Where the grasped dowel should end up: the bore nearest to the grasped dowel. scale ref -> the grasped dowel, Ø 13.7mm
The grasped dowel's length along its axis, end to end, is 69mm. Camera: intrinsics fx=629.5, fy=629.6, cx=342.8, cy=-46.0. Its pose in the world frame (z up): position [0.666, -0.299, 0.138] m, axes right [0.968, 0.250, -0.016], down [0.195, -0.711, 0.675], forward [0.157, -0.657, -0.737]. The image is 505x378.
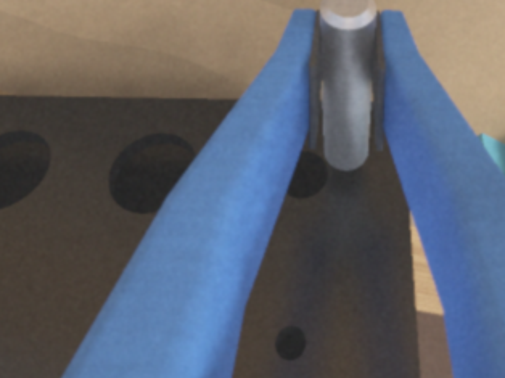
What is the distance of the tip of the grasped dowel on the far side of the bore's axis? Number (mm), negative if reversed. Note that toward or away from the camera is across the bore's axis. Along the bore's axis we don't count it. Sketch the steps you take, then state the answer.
Tip at [345, 153], bore at [302, 173]
Gap along the axis ≈ 7.4 mm
Pushed straight in, it lands at [345, 165]
Its miss has a component of 6.9 px farther from the camera
Scale that way ≈ 2.89 px/mm
Offset = 6.9 / 2.89 = 2.4 mm
Final answer: +2.4

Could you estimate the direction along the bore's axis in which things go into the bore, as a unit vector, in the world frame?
[0.25, -0.97, 0.00]

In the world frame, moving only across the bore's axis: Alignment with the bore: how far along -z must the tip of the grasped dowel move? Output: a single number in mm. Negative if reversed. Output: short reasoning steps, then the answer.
Move right ≈ -14.0 mm, along [0.97, 0.24, -0.07]
Move farther from the camera ≈ -2.4 mm, along [-0.07, -0.02, -1.00]
z: -14.0 × -0.07 + -2.4 × -1.0 = 3.4 mm
Final answer: -3.4

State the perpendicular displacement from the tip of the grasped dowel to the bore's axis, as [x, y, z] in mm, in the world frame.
[-13.4, -3.4, 3.3]

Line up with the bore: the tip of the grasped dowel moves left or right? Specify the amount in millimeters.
14.0 mm left

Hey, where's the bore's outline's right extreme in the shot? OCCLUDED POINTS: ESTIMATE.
[327, 172]

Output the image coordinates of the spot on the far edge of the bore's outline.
[302, 150]

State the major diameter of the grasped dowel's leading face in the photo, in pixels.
31

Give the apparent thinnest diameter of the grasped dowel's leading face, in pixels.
28

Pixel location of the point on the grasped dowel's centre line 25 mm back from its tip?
[346, 107]

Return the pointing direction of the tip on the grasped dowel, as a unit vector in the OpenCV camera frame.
[0.00, 0.74, 0.68]
